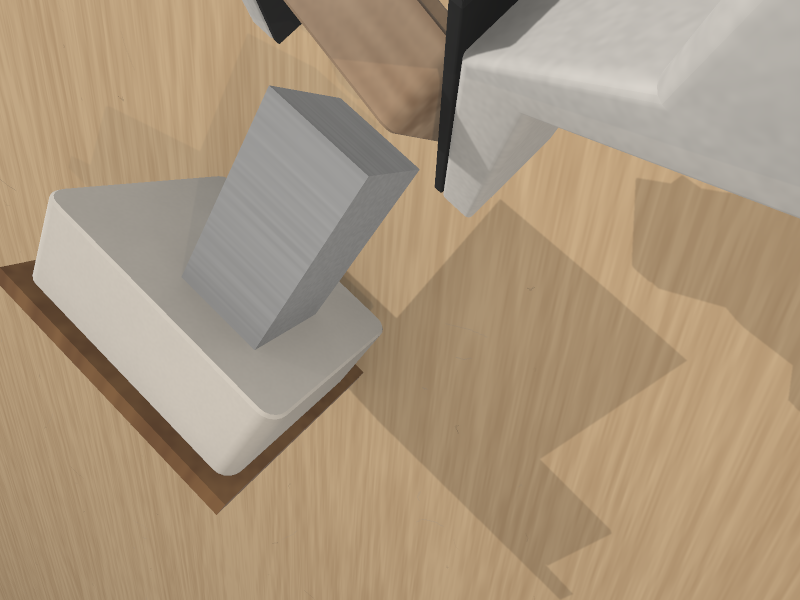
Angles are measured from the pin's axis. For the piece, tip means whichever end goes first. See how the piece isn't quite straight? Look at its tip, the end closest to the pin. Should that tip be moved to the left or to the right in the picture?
Right

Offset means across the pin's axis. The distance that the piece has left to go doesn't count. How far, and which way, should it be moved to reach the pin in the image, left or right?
3.9 mm right

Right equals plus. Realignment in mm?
3.9 mm

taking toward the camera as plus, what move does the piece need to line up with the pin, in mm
-18.5 mm

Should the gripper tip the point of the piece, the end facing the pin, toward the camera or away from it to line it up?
Toward the camera

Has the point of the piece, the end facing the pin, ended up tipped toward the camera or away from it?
Away from it

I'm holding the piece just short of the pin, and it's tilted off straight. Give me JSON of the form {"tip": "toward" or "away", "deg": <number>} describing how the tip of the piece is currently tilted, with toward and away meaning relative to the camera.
{"tip": "away", "deg": 3}
